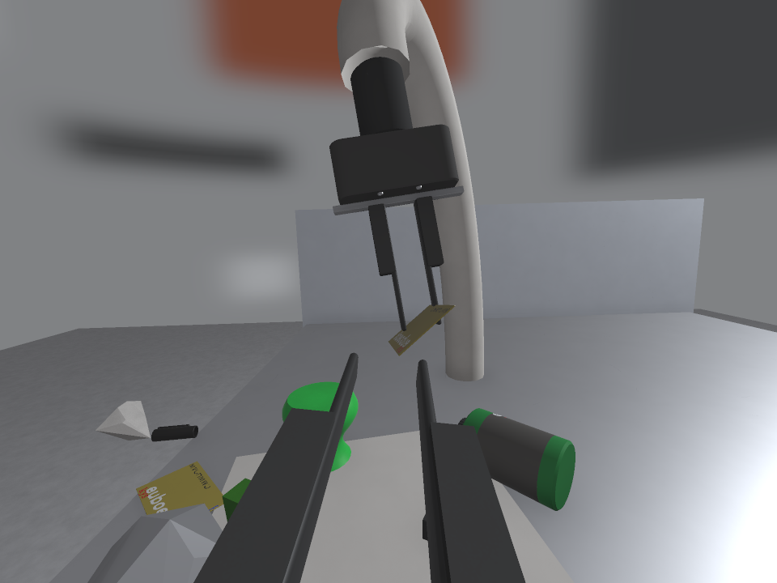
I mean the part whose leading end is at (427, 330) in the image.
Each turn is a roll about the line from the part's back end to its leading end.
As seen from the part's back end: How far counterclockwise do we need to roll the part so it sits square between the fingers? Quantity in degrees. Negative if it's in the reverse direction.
+31
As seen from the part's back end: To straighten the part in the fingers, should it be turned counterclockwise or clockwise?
counterclockwise
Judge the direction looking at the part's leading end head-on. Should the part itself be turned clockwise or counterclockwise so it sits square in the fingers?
clockwise
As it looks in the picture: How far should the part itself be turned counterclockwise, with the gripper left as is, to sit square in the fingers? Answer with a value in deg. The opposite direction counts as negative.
-31
